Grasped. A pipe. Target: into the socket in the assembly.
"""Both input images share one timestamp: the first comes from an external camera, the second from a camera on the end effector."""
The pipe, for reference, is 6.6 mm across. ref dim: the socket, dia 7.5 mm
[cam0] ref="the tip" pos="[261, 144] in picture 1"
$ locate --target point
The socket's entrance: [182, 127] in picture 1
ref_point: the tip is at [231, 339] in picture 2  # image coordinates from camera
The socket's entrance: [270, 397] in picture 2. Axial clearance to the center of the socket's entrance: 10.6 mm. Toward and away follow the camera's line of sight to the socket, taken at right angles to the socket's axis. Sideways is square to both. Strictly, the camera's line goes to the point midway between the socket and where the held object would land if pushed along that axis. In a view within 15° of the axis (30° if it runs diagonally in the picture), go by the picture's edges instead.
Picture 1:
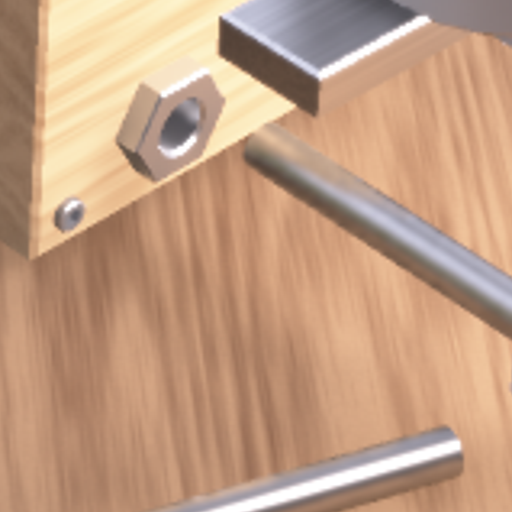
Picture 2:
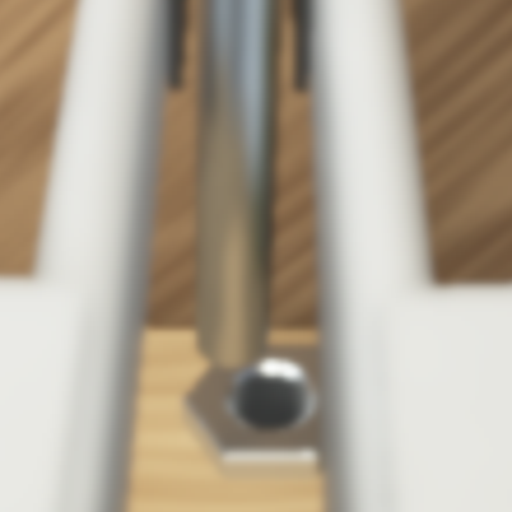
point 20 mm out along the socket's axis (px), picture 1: [294, 200]
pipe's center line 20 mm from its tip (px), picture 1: [374, 218]
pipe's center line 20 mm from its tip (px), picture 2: [236, 188]
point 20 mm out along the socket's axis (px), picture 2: [273, 259]
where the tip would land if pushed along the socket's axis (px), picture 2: [231, 409]
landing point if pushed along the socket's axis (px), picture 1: [202, 106]
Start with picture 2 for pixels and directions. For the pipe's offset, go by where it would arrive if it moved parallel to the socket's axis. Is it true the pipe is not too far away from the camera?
Yes
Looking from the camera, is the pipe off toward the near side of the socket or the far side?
Near side
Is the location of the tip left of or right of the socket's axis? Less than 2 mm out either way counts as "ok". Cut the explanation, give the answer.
left
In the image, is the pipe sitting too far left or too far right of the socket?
Left
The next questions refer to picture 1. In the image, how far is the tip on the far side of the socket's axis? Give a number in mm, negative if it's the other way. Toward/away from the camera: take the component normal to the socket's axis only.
1.4
